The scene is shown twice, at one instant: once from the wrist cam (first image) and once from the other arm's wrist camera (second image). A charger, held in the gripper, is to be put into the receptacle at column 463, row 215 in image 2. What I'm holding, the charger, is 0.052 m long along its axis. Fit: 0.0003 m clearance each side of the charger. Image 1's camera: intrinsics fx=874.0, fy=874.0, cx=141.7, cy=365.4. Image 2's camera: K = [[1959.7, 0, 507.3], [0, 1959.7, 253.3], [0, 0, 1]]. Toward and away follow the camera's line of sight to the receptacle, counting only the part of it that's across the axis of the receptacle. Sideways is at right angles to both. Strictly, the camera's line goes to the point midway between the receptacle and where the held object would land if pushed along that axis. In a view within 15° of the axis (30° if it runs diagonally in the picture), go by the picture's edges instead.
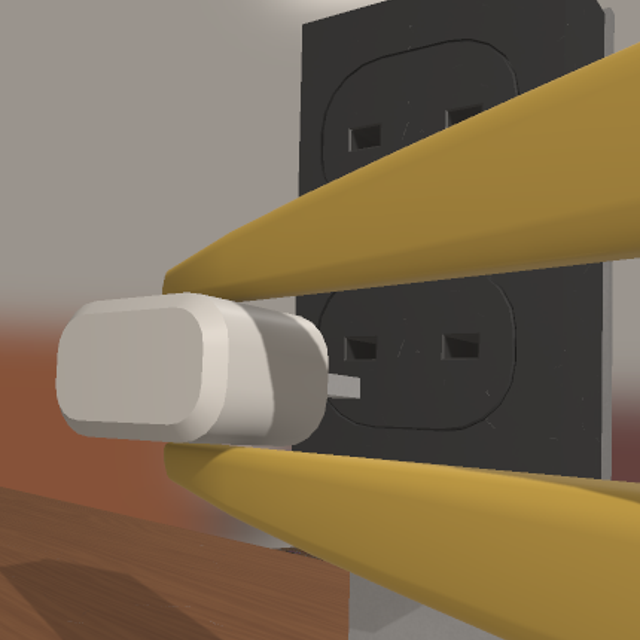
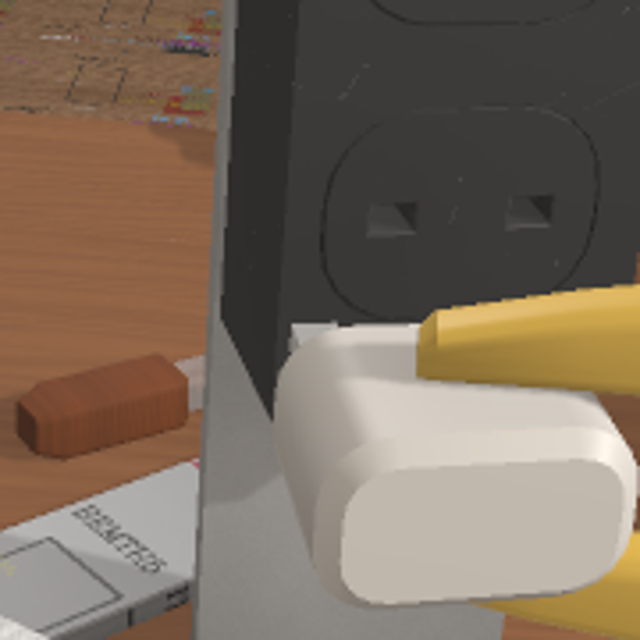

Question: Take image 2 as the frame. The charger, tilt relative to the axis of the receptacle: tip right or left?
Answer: right
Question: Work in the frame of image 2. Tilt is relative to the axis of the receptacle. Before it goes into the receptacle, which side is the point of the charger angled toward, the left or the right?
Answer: It's angled toward the right.
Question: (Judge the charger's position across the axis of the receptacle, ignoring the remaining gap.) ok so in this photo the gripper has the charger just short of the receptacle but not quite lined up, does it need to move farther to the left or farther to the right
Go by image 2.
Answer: farther to the right
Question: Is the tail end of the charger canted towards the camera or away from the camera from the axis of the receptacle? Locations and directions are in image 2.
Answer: towards
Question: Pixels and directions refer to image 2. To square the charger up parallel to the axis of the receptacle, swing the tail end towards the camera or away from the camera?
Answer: away
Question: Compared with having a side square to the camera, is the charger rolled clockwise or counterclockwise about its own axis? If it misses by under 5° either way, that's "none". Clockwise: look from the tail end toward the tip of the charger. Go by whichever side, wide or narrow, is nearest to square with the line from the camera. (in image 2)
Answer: clockwise
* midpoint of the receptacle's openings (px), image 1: (408, 347)
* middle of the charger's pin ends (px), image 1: (301, 387)
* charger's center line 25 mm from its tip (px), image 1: (226, 378)
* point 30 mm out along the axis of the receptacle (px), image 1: (344, 335)
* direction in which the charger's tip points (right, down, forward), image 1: [0.70, 0.09, 0.71]
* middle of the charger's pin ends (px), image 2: (388, 331)
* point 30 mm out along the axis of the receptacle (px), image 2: (535, 308)
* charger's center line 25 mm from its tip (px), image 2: (430, 418)
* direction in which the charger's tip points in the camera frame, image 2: [-0.27, -0.42, 0.87]
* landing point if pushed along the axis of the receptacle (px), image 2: (354, 278)
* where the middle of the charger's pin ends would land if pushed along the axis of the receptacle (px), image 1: (338, 390)
